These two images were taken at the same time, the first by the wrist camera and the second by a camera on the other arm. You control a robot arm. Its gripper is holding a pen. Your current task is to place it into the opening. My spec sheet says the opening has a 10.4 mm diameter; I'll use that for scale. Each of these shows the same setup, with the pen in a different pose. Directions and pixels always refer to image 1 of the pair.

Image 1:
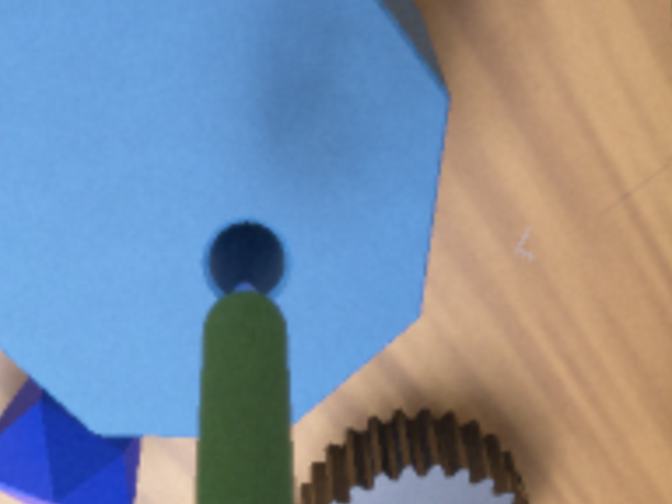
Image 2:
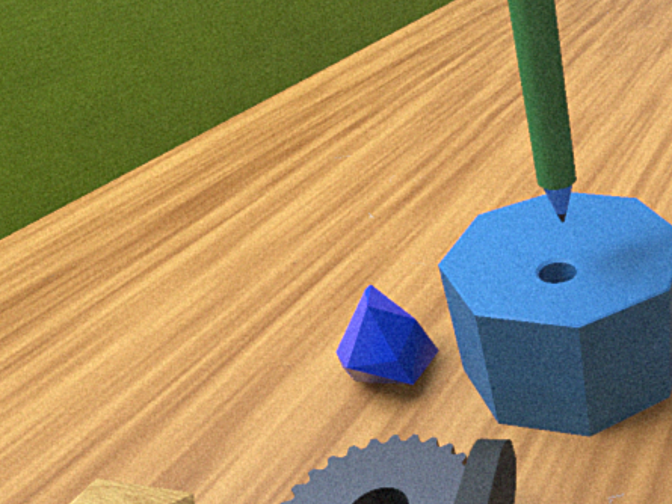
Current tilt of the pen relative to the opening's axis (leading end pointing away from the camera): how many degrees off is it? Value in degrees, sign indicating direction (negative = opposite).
-2
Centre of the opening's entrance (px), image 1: (246, 264)
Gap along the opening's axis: 14.4 mm

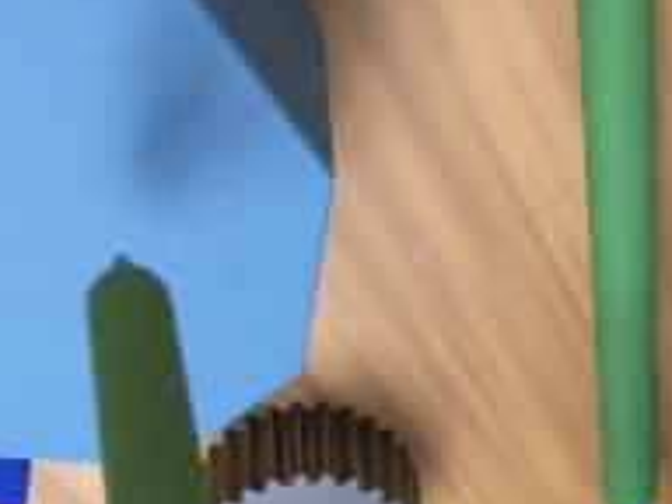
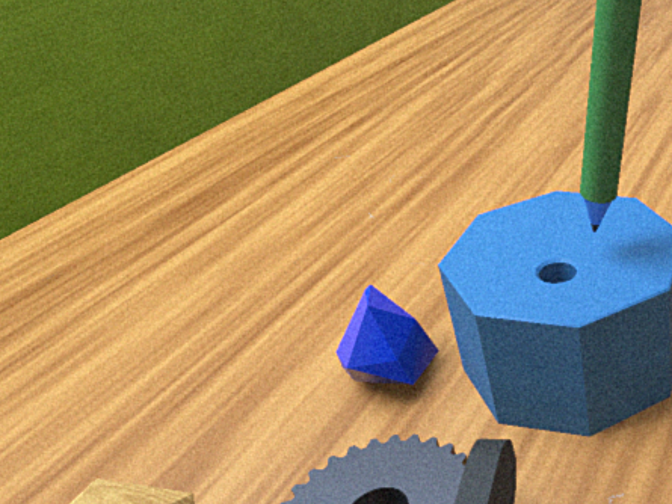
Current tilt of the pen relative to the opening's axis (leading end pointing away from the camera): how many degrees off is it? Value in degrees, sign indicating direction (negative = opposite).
7
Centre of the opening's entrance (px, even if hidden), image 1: (130, 315)
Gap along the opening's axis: 7.7 mm

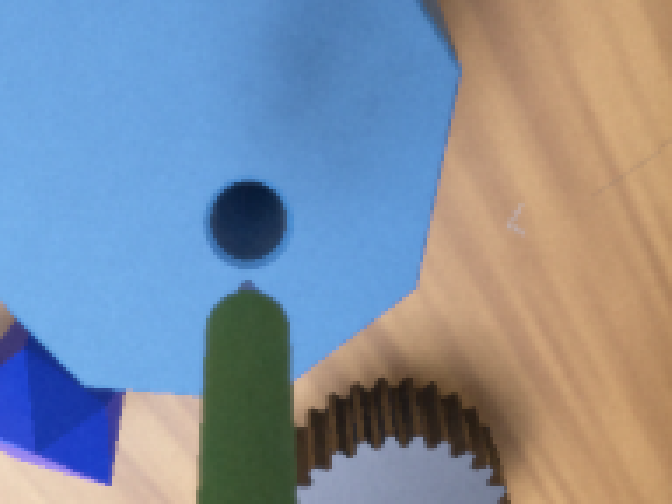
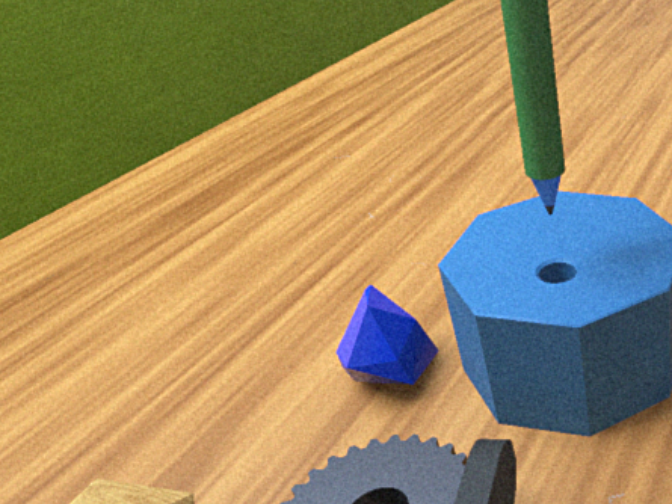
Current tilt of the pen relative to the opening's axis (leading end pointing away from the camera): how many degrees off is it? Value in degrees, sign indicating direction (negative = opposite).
0
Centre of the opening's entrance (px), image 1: (248, 224)
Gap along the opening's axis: 17.8 mm

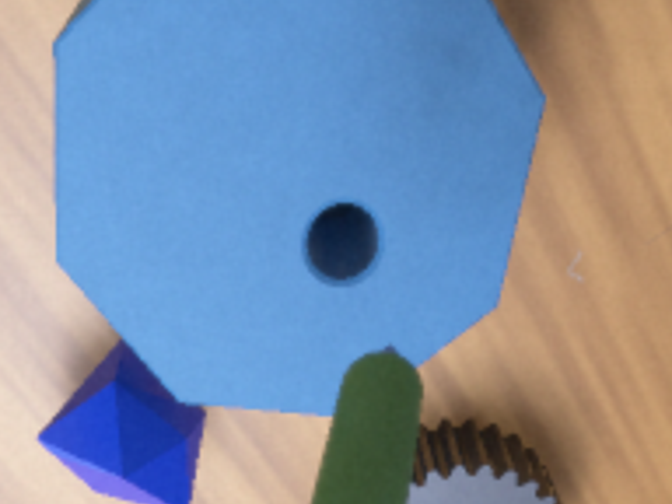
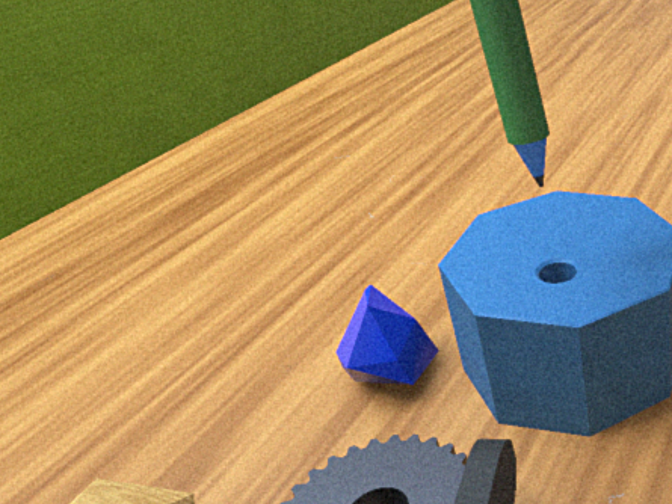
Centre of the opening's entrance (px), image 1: (343, 243)
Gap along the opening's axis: 29.1 mm
